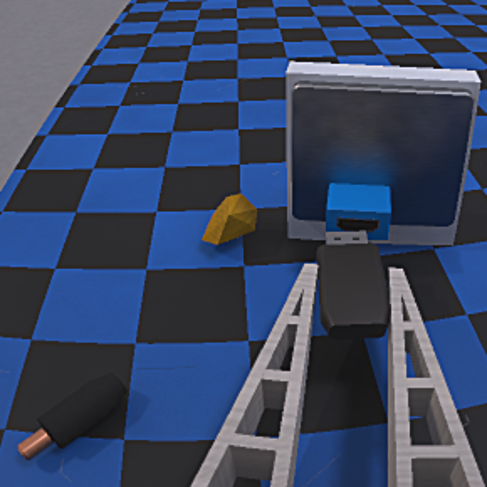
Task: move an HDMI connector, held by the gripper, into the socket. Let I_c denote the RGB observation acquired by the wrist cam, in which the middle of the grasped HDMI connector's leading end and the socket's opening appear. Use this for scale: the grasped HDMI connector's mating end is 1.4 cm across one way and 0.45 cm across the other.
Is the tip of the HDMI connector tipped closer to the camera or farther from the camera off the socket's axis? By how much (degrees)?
0°
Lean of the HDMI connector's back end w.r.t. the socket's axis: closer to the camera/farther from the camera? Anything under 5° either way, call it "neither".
neither
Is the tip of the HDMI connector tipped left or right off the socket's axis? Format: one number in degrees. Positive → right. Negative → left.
-7
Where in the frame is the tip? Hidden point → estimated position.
(345, 236)
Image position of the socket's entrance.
(357, 225)
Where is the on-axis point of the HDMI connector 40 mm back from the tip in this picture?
(356, 320)
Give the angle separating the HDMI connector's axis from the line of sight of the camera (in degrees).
40°
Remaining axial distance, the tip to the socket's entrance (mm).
6.5 mm
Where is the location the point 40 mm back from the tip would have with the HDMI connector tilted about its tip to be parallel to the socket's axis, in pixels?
(339, 320)
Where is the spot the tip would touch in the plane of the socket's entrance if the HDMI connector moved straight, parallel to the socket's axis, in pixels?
(346, 224)
